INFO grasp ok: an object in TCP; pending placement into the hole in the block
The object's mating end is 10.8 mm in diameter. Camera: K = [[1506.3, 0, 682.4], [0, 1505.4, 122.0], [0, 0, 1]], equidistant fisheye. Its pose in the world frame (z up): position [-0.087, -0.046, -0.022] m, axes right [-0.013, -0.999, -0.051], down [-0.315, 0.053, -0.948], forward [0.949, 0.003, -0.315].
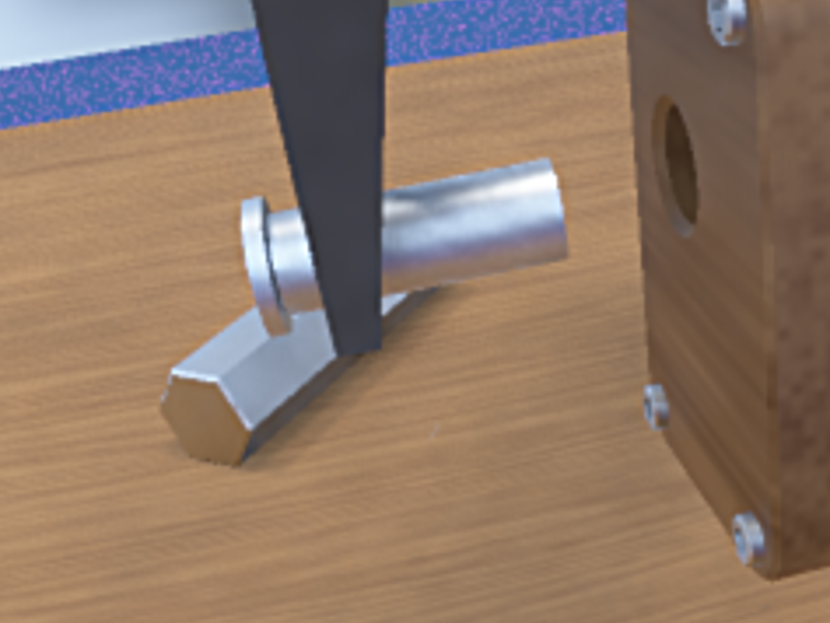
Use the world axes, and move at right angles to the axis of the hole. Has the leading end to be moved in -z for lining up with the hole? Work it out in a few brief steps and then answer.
Move down in the image ≈ -2.5 mm, along [-0.35, -0.11, -0.93]
Move away from the camera ≈ -0.9 mm, along [0.89, 0.29, -0.36]
z: -2.5 × -0.93 + -0.9 × -0.36 = 2.6 mm
=> No

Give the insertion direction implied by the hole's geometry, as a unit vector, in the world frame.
[0.31, -0.95, 0.00]

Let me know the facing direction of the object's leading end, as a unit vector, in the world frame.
[0.20, -0.98, 0.08]

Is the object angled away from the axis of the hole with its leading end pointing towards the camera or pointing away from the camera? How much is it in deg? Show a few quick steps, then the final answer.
If it were straight, the object would be seen about 78° from end-on
It's seen about 86° from end-on
Its back end leans 86 - 78 = 8° away from the camera, so its leading end points towards the camera
=> 8° towards

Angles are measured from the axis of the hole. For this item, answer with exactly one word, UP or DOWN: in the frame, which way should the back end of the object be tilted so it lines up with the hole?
UP

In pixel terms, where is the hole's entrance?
(673, 166)

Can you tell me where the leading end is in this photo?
(558, 208)

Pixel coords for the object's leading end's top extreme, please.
(548, 158)

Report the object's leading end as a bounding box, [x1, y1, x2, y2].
[547, 158, 569, 259]

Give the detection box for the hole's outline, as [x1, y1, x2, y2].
[654, 105, 694, 226]

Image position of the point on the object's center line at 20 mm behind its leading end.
(370, 246)

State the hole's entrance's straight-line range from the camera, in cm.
16.0 cm

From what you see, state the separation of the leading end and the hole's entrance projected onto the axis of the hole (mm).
12.9

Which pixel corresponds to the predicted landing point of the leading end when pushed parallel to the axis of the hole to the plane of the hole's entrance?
(675, 189)

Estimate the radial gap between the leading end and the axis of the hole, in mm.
2.6
